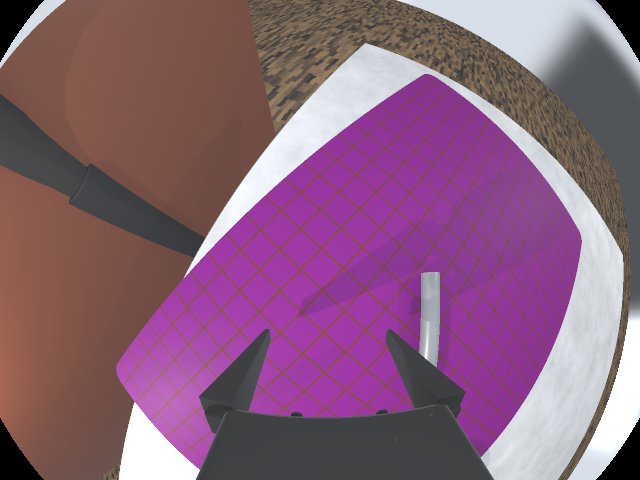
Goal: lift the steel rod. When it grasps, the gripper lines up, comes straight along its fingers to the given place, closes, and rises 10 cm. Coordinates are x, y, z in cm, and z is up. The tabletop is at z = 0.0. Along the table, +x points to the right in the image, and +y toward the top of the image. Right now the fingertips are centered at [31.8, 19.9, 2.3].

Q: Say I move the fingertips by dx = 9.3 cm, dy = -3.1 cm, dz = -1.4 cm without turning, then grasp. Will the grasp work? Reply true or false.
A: true

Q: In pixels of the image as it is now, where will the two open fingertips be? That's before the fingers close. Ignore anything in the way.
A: [382, 364] and [467, 351]

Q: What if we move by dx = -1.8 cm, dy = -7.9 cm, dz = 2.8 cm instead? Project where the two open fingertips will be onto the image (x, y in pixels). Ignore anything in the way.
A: [243, 434] and [367, 438]
